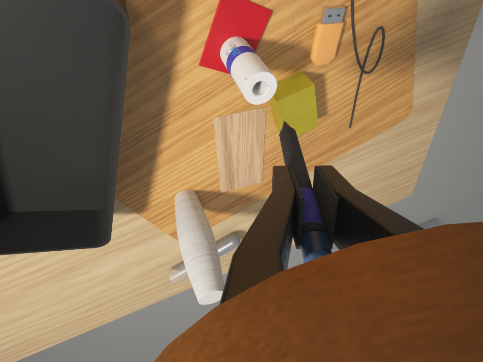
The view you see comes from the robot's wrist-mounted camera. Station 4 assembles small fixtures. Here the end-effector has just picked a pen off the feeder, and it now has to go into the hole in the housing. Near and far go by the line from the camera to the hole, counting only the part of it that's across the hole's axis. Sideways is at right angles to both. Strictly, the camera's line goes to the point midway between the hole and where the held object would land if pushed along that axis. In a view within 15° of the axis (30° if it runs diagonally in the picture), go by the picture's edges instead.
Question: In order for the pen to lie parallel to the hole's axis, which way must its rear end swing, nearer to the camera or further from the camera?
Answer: Further
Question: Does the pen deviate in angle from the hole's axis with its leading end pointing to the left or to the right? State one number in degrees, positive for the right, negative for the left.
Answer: 9
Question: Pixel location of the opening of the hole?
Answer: (260, 89)
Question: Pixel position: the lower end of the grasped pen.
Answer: (284, 121)
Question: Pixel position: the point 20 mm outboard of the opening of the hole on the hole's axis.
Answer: (271, 104)
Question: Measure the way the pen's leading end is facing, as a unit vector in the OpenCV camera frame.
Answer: [0.02, -0.58, 0.82]
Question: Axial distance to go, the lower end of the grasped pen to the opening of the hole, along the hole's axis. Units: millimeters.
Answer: 39.8 mm
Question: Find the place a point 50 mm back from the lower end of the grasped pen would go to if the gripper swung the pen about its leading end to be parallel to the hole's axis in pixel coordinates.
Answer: (323, 176)
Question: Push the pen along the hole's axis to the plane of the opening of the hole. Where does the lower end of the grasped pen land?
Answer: (261, 89)
